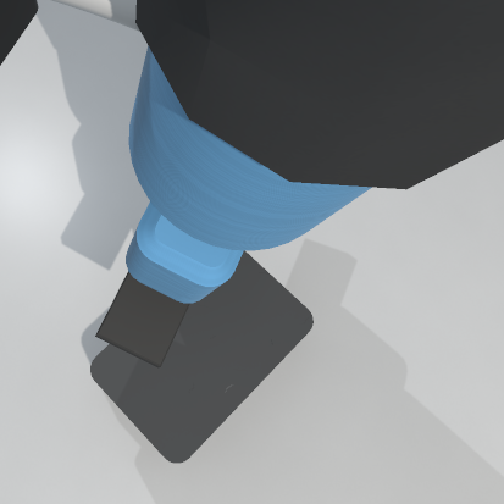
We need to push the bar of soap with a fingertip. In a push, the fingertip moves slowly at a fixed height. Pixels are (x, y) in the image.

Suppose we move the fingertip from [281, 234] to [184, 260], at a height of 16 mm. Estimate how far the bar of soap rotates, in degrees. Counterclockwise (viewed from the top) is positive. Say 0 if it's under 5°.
29
